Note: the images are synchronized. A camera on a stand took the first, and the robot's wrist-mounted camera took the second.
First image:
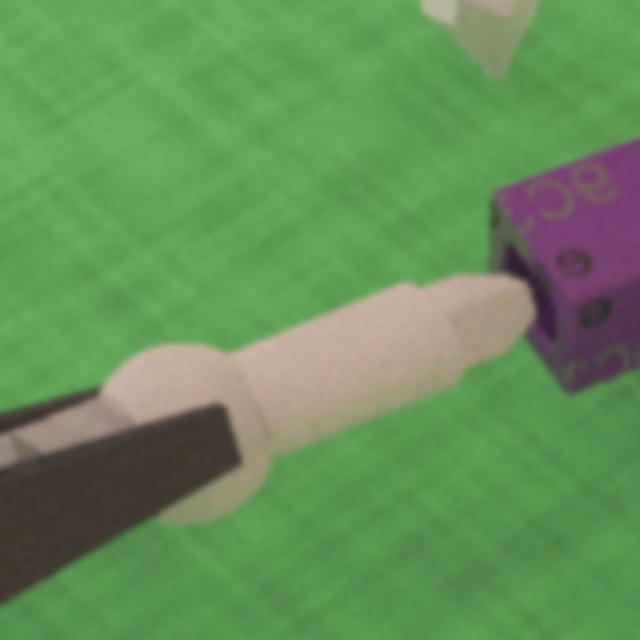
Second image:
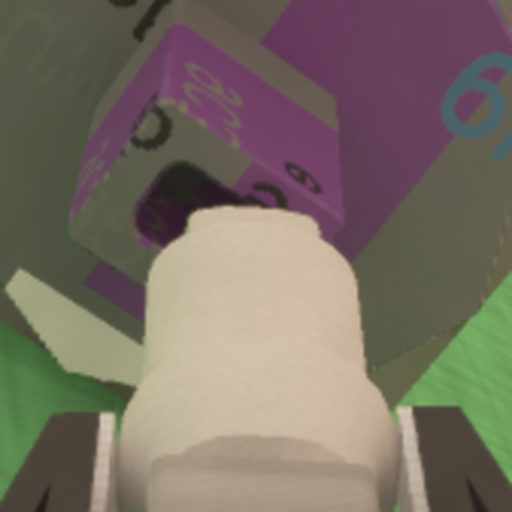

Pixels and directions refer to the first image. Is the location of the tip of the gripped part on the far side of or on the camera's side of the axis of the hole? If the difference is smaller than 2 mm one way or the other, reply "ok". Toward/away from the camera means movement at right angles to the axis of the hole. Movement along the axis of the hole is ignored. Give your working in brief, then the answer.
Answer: The first image: tip at [520, 297], hole at [528, 294]
The second image: tip at [250, 229], hole at [204, 229]
Let g be the gap along the axis, d the offset away from the first image's camera, and s the offset downward in the first image
s ≈ 0.0 mm
In the first image it looks 1.1 mm out along the axis: 0.94 g + 0.35 d = 1.1
In the second image it looks 4.4 mm across the axis (right is positive): -0.94 d + 0.34 s = 4.4
Solving: g = 2.9 mm, d = -4.7 mm
=> Camera's side

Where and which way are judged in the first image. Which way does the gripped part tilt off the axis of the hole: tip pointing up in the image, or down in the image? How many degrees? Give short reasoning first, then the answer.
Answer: Tip at [520, 297]
30 mm back along its center line: [304, 384]
If it were straight, that would be at [301, 380]
The difference has a component of 4.7 px down in the image
At about 8.38 px/mm, that's 4.7 / 8.38 = 0.6 mm
Its tail end leans asin(0.6 / 30) = 1° that way, so its tip points up in the image
=> Up, 1 degree

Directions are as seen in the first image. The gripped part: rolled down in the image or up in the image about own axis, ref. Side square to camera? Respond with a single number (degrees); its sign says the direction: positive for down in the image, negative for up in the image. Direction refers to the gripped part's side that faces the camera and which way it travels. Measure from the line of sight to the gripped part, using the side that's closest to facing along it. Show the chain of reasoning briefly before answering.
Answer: Across its tip, its midline runs from [515, 280] to [524, 314]
Square to the camera, that would run from [513, 280] to [527, 314]
So it's rolled about 19° down in the image
=> 19

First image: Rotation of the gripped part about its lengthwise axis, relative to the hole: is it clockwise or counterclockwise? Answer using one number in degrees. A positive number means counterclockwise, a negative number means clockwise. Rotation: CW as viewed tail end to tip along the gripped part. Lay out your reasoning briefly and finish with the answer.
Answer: Across its tip, its midline runs from [515, 280] to [524, 314]
Matched to the hole, that would run from [520, 284] to [519, 310]
So it's rolled about 32° counterclockwise
=> 32

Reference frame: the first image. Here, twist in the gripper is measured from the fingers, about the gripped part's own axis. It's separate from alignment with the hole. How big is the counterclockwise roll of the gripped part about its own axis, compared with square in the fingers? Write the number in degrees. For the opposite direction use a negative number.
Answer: -5

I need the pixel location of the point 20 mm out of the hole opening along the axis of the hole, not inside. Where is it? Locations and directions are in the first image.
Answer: [384, 349]

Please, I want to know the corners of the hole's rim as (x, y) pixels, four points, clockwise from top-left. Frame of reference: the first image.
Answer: [505, 237], [553, 302], [551, 351], [503, 285]

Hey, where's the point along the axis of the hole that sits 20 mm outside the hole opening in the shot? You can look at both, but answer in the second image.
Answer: [197, 317]

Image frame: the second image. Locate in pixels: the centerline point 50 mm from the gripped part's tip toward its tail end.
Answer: [258, 500]

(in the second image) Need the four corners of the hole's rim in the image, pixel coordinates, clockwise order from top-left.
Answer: [176, 159], [282, 231], [231, 296], [126, 227]

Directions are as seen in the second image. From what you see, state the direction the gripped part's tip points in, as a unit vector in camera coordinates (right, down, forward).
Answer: [-0.02, -0.50, 0.86]

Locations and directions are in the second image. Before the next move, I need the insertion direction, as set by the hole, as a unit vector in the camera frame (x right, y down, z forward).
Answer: [0.00, -0.49, 0.87]

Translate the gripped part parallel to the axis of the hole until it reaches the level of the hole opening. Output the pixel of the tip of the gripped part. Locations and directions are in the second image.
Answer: [251, 218]

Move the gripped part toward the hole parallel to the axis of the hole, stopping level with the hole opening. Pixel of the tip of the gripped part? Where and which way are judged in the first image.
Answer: [540, 289]
